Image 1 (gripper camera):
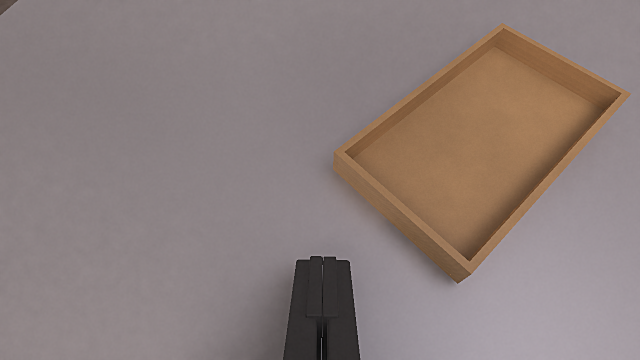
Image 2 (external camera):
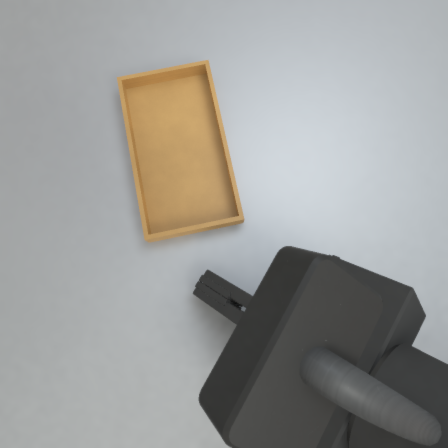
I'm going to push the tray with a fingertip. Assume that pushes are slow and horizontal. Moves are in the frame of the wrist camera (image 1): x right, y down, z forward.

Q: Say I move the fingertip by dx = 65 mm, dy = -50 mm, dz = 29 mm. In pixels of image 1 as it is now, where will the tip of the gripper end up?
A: [441, 170]

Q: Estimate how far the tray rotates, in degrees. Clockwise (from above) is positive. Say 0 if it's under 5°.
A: 0

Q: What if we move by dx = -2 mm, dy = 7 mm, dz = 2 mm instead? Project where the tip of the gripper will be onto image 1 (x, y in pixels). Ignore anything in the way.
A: [318, 290]

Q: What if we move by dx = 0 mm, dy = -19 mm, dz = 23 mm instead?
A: [322, 228]

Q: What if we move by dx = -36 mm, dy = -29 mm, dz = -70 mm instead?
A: [189, 242]

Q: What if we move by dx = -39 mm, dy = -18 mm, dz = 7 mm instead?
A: [241, 236]
